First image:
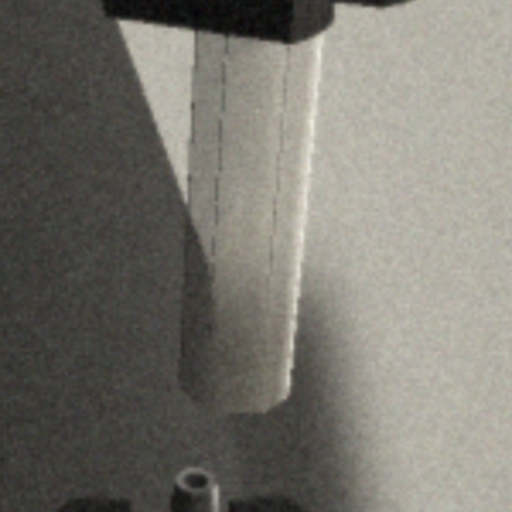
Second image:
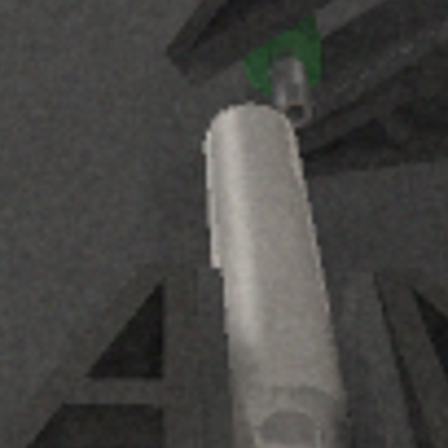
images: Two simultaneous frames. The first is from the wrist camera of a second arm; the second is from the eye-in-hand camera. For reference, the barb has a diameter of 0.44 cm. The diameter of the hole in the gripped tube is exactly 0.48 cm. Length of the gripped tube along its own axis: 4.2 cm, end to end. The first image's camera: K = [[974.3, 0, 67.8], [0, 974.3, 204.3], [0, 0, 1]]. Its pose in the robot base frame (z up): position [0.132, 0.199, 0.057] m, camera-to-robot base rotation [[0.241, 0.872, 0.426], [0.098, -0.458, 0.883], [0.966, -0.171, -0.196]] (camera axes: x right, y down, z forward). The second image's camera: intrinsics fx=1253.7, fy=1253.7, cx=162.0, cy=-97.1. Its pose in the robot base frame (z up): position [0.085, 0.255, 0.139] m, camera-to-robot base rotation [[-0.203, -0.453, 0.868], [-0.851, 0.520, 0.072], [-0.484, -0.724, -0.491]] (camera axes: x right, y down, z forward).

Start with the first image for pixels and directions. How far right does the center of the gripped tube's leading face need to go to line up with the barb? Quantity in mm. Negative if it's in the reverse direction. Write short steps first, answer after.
Leading end at (233, 385), barb at (196, 480)
Gap along the axis ≈ 6.9 mm
Pushed straight on, it lands at (228, 451)
Its miss has a component of 30.6 px right
Scale that way ≈ 11.47 px/mm
Offset = 30.6 / 11.47 = 2.7 mm
Answer: -2.7
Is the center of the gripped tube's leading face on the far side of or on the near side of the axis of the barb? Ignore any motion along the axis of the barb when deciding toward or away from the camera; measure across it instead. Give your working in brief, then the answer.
The first image: leading end at (233, 385), barb at (196, 480)
The second image: leading end at (250, 143), barb at (295, 113)
Let g be the gap along the axis, d the offset away from the first image's camera, and s the offset to the right in the first image
s ≈ 2.7 mm
In the first image it looks 8.3 mm out along the axis: 0.8 g + 0.6 d - 0.01 s = 8.3
In the second image it looks -5.3 mm across the axis (right is positive): -0.97 d - 0.25 s = -5.3
Solving: g = 6.8 mm, d = 4.8 mm
Answer: Far side
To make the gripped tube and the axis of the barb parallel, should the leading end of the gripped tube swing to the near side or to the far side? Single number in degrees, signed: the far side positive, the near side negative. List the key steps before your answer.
Leading end at (233, 385)
20 mm back along its center line: (248, 170)
If it were straight, that would be at (248, 170)
The difference has a component of 0.0 px to the far side
At about 4.1 px/mm, that's 0.0 / 4.1 = 0.0 mm
Its back end leans asin(0.0 / 20) = 0° that way
Answer: 0
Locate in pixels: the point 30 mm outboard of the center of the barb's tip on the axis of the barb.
(214, 150)
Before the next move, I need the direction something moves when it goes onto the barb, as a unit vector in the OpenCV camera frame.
[0.00, 0.93, 0.37]
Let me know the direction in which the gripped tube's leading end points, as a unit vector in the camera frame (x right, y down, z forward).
[0.00, 0.93, 0.37]
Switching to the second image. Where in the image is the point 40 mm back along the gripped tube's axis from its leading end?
(285, 414)
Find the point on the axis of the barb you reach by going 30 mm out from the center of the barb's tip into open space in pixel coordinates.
(329, 279)
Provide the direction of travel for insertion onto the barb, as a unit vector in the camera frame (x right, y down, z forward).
[0.00, -0.32, 0.95]
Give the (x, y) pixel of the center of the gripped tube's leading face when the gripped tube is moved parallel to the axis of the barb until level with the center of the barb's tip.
(246, 111)
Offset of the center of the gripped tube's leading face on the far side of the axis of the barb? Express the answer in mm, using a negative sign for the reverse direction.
-1.2
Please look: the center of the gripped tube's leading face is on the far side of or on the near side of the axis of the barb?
Near side
